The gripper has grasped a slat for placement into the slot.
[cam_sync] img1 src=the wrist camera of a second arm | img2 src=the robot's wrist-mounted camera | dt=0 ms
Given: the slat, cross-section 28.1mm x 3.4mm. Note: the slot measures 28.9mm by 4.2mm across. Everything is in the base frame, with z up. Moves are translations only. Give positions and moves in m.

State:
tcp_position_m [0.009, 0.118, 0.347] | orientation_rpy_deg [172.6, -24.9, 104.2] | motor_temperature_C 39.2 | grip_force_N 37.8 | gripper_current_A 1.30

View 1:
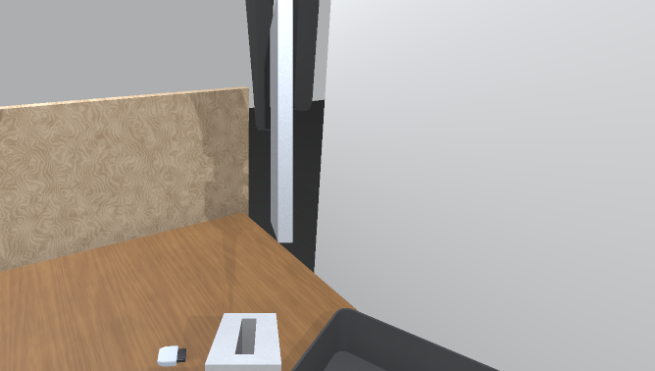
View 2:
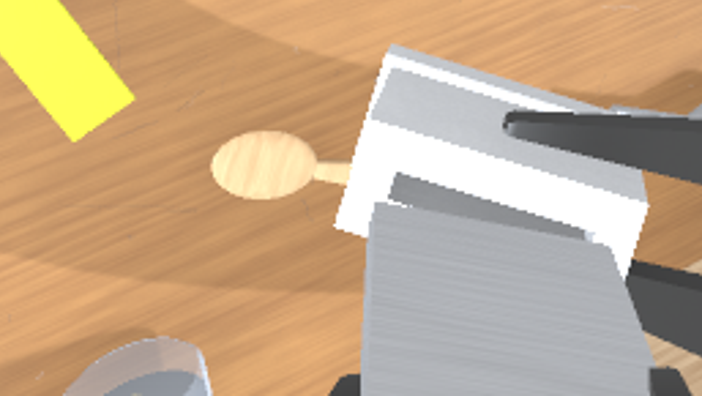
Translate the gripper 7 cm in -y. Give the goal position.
[0.009, 0.048, 0.347]
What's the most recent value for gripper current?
1.30 A
